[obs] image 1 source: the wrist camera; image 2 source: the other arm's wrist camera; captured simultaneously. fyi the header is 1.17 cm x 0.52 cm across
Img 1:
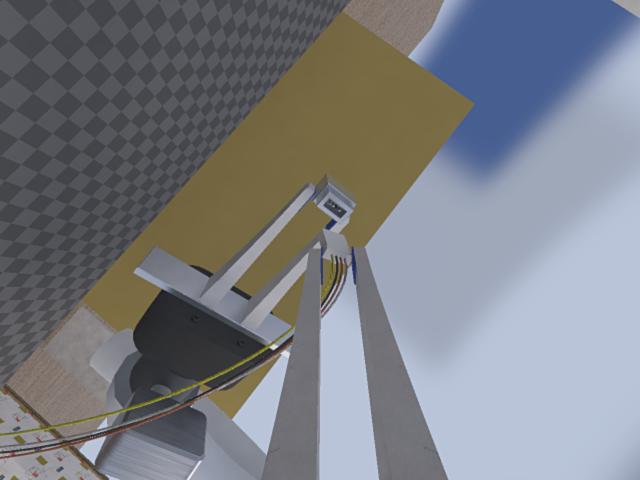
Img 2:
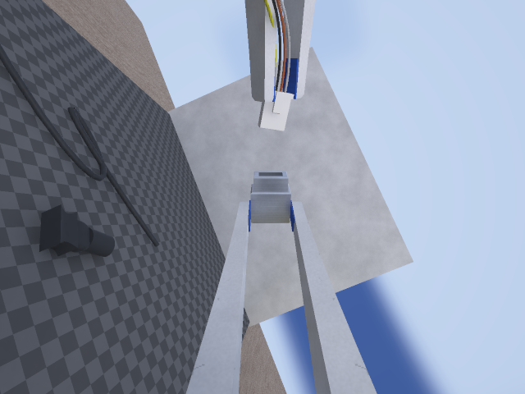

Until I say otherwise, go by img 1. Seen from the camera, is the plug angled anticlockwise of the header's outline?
Yes
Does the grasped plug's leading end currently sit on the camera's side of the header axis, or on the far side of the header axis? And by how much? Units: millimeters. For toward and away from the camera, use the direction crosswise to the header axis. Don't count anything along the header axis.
2.9 mm to the far side
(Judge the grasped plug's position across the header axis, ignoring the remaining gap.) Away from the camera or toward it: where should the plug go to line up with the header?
Toward it
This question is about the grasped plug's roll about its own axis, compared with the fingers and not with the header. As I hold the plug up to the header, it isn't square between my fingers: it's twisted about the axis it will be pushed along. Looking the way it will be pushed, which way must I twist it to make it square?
Counterclockwise
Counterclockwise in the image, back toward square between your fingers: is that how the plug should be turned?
Yes
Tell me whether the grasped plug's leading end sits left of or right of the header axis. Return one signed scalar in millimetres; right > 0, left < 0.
-3.6
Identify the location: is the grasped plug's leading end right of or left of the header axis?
left
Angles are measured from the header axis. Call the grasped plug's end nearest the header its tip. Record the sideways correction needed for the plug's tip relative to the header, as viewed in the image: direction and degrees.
Right, 7°
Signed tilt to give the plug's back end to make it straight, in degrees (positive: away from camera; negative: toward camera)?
-8°
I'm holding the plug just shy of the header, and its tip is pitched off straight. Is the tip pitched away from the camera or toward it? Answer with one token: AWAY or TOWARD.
TOWARD
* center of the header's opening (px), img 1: (335, 208)
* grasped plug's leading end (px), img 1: (330, 235)
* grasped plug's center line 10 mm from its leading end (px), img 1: (335, 248)
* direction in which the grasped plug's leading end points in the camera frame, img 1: [-0.16, -0.57, 0.81]
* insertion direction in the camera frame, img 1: [-0.02, -0.47, 0.88]
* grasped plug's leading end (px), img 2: (270, 128)
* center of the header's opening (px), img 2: (270, 174)
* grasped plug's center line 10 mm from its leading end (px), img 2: (275, 105)
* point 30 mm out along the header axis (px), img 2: (271, 110)
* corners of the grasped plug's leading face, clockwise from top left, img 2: (257, 125), (281, 129), (284, 131), (259, 128)
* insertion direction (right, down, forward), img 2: [0.00, 0.92, 0.40]
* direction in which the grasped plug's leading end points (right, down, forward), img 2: [-0.19, 0.90, 0.40]
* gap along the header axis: 22.6 mm
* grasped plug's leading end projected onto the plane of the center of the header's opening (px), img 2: (270, 177)
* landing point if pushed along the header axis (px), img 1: (328, 214)
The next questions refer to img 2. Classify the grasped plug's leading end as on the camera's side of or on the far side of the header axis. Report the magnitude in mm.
4.6 mm to the camera's side
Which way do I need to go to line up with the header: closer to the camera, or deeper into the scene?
Deeper into the scene.
